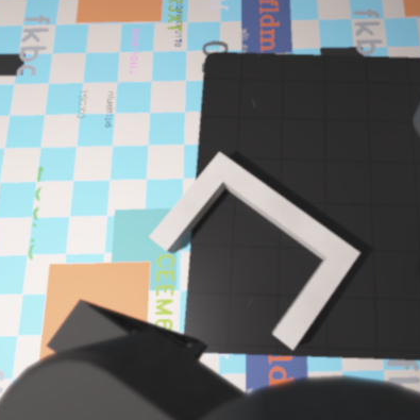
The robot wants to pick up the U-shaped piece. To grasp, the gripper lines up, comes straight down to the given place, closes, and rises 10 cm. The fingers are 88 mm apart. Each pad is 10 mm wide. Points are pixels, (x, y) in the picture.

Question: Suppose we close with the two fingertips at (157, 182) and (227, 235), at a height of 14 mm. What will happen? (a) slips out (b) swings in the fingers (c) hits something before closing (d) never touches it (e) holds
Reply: e
